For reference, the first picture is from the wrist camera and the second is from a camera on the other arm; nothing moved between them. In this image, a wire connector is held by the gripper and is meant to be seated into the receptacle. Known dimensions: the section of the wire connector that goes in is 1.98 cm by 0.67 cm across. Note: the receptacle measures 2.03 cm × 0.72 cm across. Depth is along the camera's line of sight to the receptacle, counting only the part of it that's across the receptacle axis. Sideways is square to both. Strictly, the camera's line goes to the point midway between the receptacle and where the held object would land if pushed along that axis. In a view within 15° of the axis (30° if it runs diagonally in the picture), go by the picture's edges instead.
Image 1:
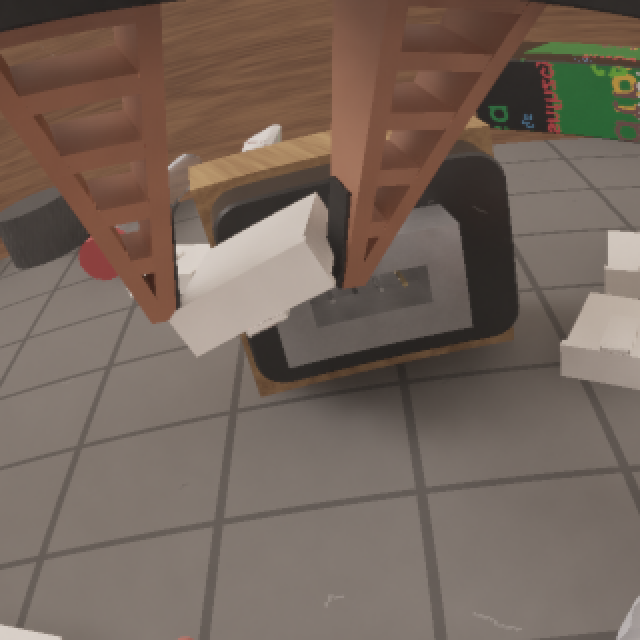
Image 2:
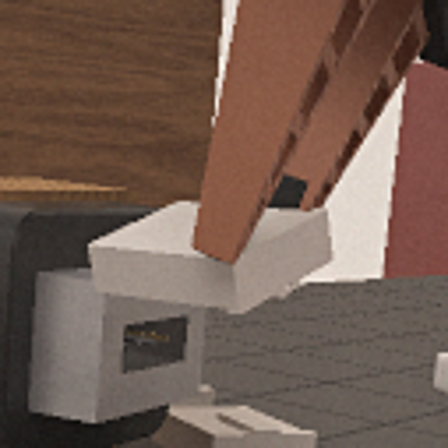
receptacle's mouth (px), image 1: (371, 295)
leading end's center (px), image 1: (272, 238)
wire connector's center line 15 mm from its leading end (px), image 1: (258, 271)
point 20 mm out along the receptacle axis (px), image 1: (399, 348)
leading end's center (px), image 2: (137, 245)
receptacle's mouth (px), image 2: (155, 343)
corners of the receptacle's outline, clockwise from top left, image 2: (124, 325), (188, 315), (184, 360), (120, 374)
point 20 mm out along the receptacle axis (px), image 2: (277, 364)
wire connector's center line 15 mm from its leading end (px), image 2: (221, 253)
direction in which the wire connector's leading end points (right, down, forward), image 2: [-0.82, -0.16, 0.55]
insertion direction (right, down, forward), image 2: [-0.92, -0.18, 0.35]
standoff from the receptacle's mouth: 3 mm
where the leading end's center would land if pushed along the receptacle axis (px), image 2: (120, 242)
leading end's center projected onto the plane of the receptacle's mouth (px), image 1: (270, 232)

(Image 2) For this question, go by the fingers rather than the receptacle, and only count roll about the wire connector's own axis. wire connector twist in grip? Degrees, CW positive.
-29.3°

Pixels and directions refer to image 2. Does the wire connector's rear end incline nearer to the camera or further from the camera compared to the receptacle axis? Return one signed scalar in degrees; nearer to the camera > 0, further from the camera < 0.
13.0

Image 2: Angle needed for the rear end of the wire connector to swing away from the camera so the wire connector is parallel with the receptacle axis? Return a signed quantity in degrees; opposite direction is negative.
13.0

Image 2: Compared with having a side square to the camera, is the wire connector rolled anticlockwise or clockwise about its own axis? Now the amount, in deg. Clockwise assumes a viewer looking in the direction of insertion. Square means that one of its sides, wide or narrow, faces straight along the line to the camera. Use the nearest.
22.1 deg anticlockwise

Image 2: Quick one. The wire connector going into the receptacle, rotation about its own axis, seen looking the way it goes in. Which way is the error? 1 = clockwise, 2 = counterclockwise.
2

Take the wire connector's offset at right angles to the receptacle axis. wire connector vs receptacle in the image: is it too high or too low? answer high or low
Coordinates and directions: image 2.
high

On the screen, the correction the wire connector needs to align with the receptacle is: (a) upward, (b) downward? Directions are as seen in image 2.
(b) downward

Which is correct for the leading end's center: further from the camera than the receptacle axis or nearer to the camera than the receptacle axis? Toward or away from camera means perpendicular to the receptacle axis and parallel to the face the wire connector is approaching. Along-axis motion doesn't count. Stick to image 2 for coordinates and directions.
nearer

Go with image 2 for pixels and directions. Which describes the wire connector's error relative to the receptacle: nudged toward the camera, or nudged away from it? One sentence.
It's nudged toward the camera.
